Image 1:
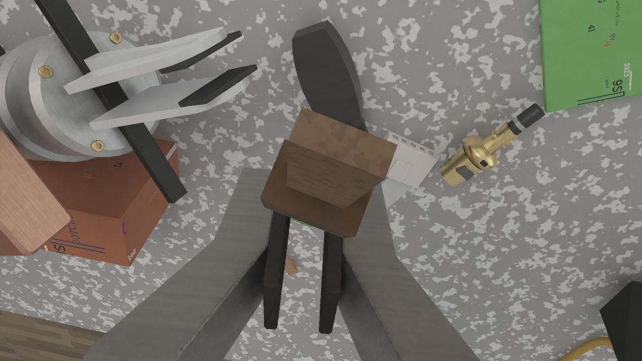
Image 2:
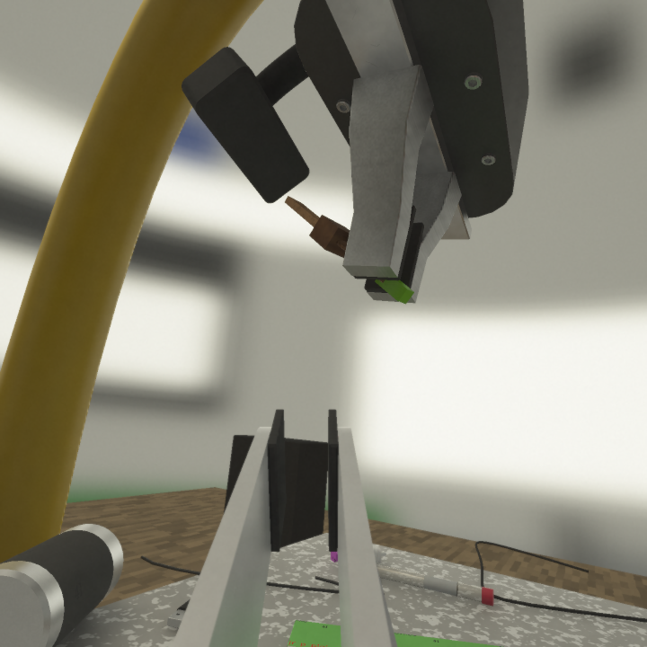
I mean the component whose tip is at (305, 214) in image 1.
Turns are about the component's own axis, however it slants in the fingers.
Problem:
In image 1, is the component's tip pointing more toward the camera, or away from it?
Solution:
away
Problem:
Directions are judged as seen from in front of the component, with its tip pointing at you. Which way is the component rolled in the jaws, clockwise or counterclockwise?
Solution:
counterclockwise
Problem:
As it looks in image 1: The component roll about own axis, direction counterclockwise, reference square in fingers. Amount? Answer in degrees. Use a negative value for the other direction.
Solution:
-16
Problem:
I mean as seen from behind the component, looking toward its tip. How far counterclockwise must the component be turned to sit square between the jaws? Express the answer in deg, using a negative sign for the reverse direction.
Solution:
16
